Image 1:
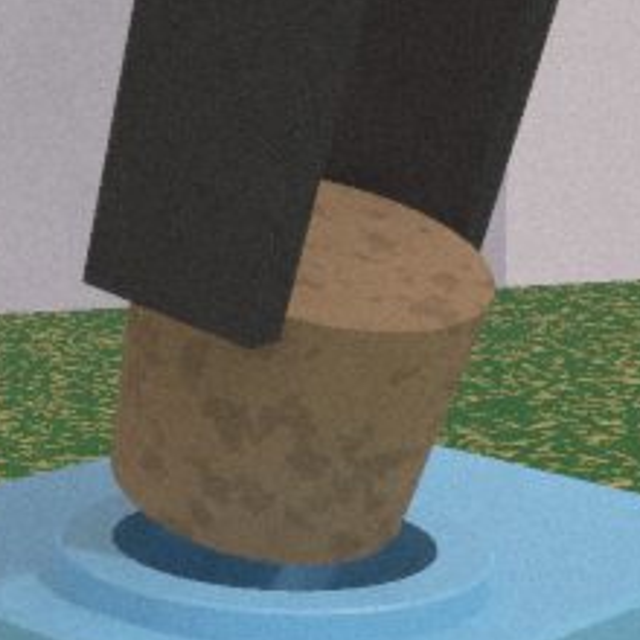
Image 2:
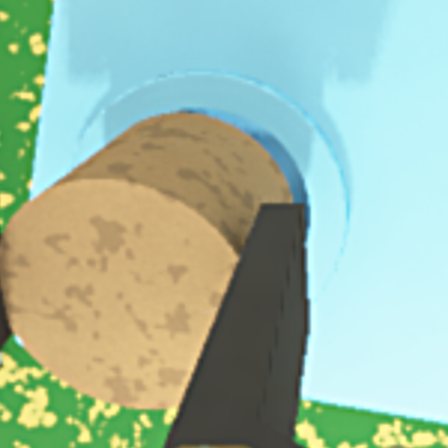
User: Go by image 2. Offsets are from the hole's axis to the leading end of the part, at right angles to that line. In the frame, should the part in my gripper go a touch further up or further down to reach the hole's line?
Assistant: down
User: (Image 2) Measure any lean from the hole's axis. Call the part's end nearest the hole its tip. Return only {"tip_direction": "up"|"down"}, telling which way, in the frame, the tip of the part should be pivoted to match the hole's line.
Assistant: {"tip_direction": "down"}
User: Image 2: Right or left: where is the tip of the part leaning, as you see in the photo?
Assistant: right
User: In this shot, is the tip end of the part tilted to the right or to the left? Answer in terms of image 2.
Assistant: It's tilted to the right.
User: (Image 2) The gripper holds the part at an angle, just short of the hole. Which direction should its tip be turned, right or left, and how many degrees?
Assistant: Left, 7 degrees
